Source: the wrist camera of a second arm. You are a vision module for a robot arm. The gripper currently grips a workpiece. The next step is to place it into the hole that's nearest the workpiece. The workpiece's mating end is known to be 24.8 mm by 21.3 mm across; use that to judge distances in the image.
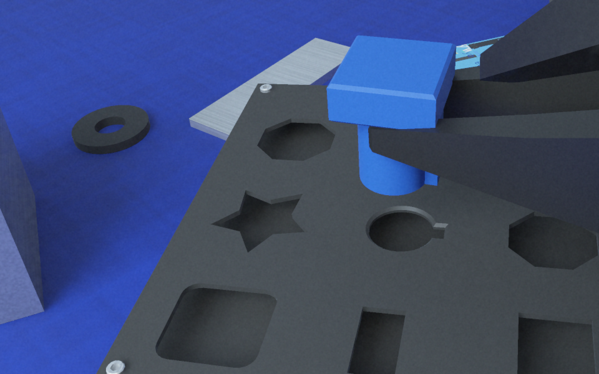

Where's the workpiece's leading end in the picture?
(393, 173)
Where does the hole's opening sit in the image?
(401, 227)
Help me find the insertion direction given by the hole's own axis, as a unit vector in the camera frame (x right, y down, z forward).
[0.10, 0.80, 0.59]
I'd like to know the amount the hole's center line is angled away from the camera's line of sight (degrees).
50°
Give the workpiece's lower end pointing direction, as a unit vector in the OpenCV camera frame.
[0.08, 0.78, 0.63]
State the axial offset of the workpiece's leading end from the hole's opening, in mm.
24 mm
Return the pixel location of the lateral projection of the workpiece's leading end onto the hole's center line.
(399, 168)
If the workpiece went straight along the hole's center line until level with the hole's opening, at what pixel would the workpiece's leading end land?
(395, 233)
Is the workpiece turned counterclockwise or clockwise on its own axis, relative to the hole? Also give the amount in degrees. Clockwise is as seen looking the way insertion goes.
clockwise, 6°
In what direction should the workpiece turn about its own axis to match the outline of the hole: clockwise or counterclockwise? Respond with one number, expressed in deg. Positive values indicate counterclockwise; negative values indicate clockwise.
6
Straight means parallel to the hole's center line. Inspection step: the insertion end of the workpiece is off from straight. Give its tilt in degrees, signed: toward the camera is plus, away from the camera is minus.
-2°
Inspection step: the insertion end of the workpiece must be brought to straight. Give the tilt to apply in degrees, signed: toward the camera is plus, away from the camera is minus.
2°
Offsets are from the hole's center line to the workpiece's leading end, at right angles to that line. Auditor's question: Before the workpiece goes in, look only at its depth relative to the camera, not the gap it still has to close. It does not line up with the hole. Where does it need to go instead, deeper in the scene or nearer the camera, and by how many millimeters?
Deeper in the scene, 3 mm
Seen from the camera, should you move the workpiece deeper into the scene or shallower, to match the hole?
Deeper
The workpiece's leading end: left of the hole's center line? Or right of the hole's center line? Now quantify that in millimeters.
left, 2 mm
